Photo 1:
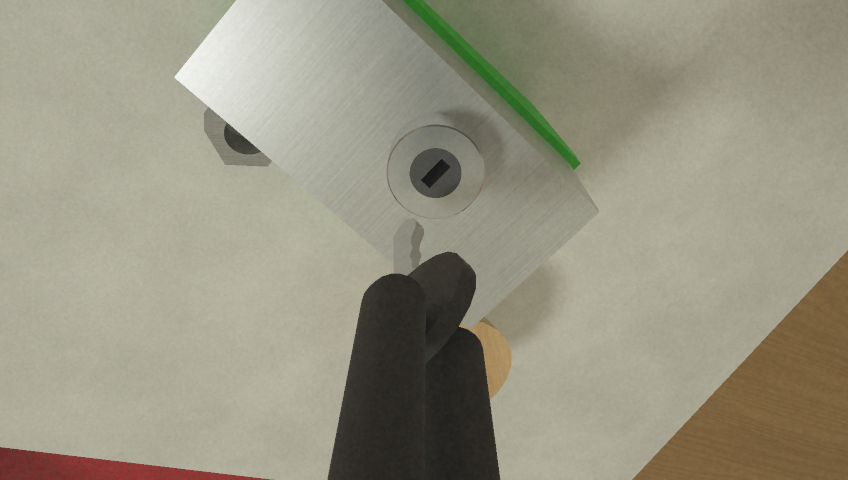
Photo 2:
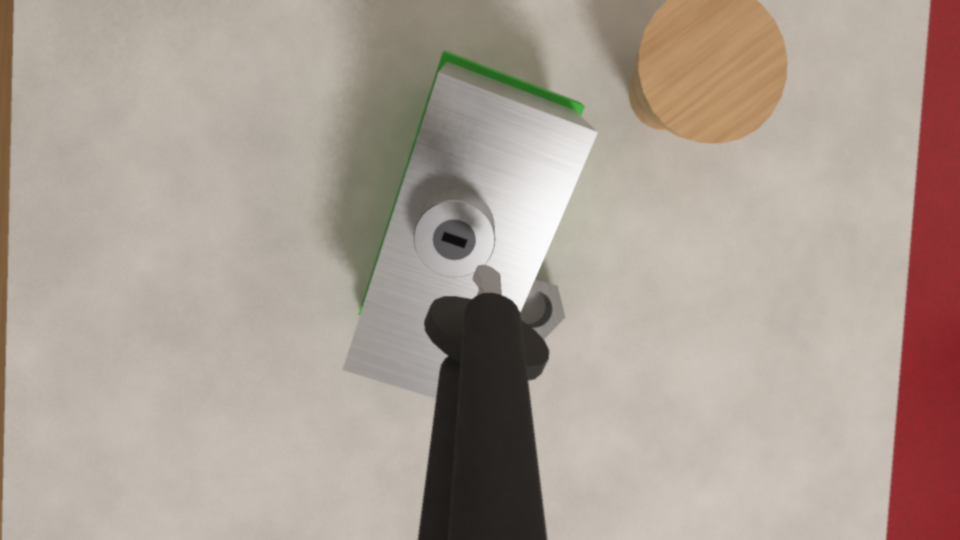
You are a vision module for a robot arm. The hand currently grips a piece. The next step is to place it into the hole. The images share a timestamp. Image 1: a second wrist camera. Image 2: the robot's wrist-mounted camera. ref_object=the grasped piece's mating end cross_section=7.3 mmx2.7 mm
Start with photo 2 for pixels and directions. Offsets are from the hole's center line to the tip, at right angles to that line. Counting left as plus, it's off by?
-9.9 mm
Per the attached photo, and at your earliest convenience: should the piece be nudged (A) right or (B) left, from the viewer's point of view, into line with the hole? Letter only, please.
B
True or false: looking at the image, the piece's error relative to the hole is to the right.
True
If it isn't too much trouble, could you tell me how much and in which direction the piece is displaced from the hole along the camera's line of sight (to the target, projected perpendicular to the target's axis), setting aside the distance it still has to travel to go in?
2.4 mm away from the camera
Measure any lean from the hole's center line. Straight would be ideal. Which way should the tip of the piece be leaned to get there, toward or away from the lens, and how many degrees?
Toward the lens, 3°
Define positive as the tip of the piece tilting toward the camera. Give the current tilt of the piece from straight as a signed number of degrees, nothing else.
-3
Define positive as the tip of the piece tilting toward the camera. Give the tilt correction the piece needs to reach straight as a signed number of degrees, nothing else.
3
